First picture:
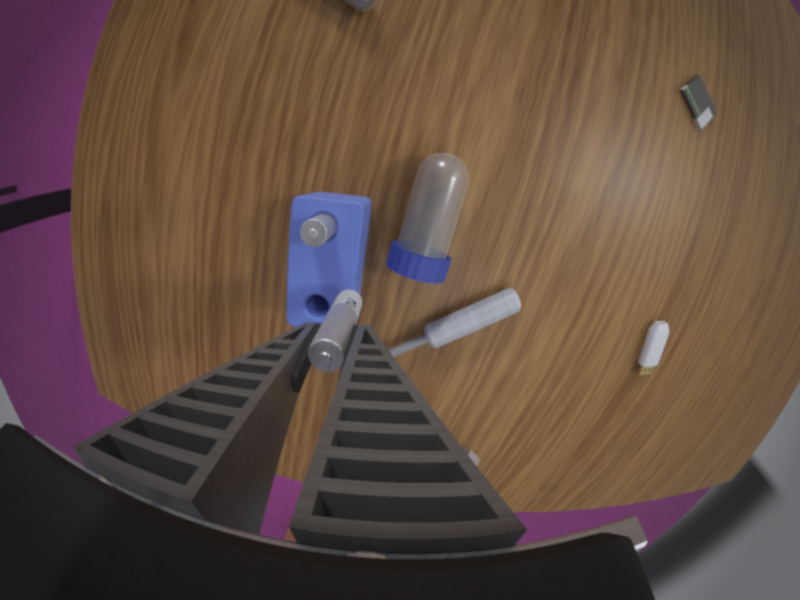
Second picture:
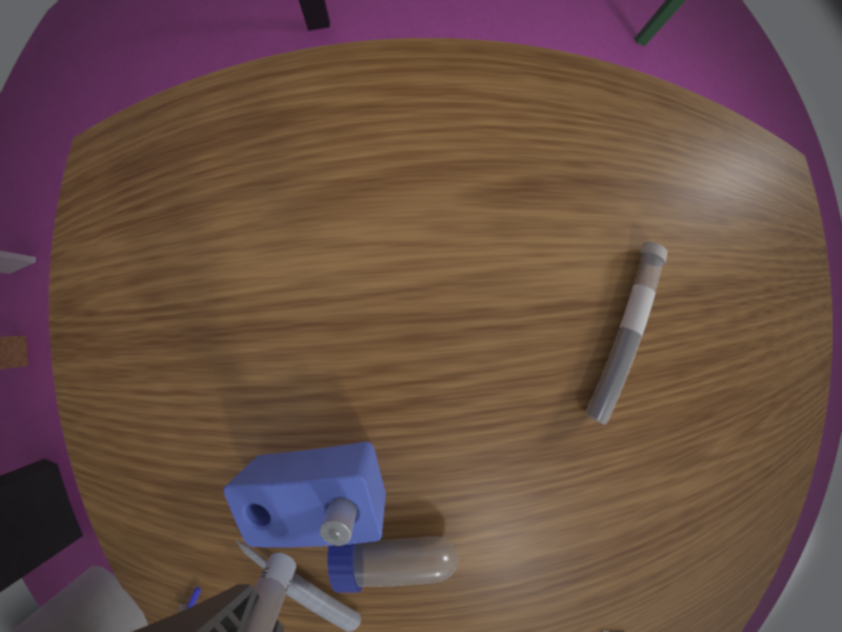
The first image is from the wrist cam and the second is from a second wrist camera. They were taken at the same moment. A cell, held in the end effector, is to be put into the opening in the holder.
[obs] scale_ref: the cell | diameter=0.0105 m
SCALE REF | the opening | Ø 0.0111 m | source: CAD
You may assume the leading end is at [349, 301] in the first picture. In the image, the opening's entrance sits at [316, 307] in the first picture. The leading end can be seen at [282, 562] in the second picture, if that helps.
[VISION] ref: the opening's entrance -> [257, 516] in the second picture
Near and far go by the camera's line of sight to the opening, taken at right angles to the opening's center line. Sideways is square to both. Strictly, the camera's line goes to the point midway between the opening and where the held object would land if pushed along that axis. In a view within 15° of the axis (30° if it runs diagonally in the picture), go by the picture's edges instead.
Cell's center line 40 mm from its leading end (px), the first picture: [328, 349]
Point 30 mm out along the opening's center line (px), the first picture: [297, 339]
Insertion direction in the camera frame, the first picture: [0.03, -0.37, 0.93]
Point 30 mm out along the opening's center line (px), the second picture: [224, 560]
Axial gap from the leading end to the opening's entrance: 10.4 mm
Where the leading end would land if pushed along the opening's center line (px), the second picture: [290, 547]
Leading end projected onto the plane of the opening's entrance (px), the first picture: [353, 292]
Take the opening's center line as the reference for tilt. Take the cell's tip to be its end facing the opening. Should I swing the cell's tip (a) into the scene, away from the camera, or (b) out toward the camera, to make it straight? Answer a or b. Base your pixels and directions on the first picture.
b
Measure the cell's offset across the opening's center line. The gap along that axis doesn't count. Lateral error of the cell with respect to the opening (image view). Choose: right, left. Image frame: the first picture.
Right
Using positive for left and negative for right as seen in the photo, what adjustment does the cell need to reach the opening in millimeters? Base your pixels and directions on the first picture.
+11.3 mm
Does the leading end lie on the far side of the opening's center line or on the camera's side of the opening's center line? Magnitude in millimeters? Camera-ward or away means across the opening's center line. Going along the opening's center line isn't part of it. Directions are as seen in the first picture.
Camera's side, 14.4 mm
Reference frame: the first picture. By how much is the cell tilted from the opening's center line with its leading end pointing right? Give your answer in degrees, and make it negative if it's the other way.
1
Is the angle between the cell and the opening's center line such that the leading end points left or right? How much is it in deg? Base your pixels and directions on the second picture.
Left, 1°
